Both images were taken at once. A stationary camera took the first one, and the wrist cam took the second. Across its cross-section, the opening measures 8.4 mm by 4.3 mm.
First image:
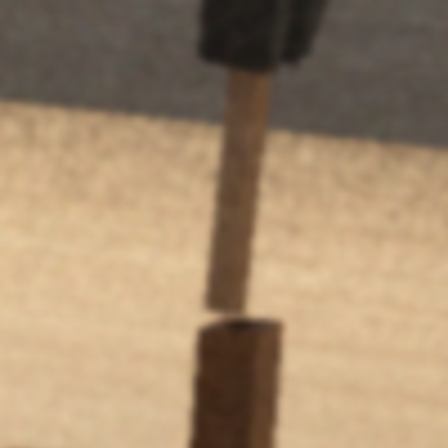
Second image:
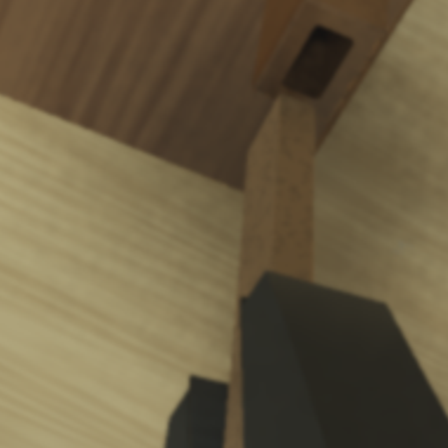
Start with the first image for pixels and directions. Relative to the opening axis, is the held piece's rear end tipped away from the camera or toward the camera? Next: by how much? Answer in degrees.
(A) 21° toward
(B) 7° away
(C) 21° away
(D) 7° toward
B

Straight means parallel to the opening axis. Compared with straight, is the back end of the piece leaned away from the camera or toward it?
Away from the camera

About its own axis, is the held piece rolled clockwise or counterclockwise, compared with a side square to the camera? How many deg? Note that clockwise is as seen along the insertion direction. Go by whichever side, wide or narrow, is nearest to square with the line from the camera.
Hard to tell from this view: somewhere between 35° clockwise and 0°. I'd look again from closer, or from another side.

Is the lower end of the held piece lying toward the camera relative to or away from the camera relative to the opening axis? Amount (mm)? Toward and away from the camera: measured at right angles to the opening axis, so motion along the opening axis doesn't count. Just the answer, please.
toward, 7 mm

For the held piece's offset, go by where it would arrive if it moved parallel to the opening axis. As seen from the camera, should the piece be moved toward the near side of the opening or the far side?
far

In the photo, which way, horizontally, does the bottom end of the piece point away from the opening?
Left

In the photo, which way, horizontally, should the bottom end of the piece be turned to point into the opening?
Right
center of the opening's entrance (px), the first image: (240, 324)
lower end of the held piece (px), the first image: (224, 312)
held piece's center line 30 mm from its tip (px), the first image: (247, 99)
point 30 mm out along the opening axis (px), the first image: (255, 114)
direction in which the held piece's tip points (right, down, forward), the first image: [-0.08, 0.99, 0.11]
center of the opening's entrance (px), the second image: (317, 63)
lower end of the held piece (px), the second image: (281, 130)
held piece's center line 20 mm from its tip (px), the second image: (275, 248)
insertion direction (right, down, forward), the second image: [0.09, -0.68, 0.73]
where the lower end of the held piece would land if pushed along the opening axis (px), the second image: (283, 113)
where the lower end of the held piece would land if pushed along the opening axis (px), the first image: (223, 331)
